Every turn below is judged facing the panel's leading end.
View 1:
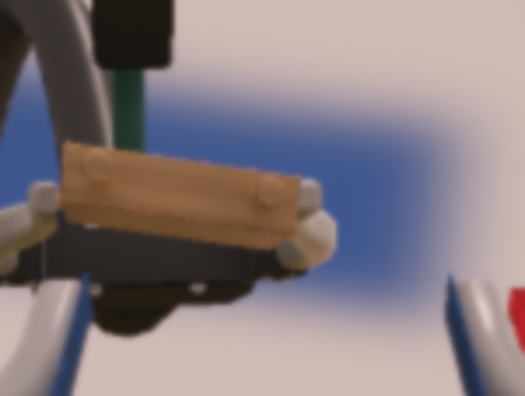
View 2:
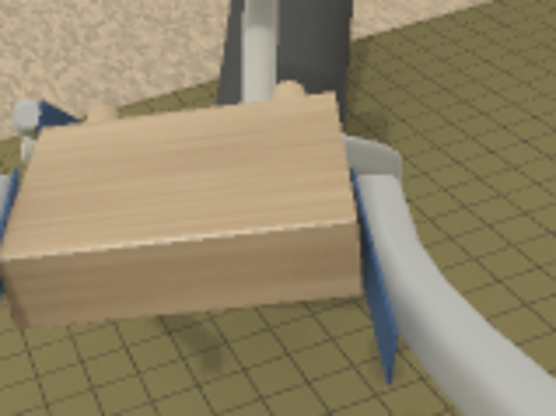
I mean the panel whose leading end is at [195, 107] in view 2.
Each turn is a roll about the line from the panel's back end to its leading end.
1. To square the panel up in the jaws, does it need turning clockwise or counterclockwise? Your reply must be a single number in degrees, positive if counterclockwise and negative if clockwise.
9
